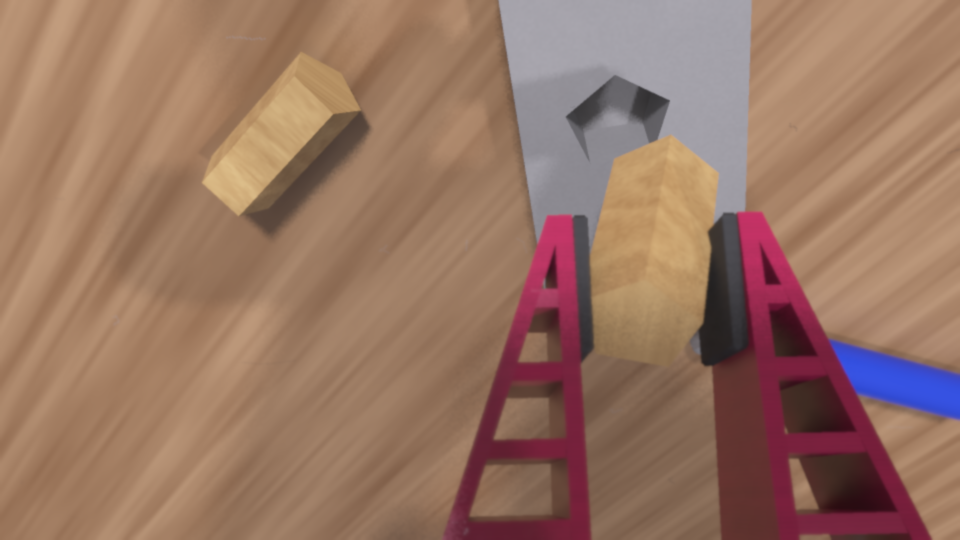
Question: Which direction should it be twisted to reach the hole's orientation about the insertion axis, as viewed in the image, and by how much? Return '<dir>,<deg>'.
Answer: counterclockwise,9

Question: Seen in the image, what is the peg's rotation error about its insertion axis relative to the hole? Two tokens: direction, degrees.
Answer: clockwise 9

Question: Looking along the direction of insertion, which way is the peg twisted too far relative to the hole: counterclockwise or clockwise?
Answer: clockwise

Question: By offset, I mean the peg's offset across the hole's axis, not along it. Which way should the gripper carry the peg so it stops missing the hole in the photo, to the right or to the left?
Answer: It should carry it to the left.

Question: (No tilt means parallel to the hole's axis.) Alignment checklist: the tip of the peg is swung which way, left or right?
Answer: right

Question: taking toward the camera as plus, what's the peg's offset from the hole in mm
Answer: +3.7 mm

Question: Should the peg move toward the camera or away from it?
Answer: away

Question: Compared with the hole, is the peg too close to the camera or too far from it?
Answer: Too close
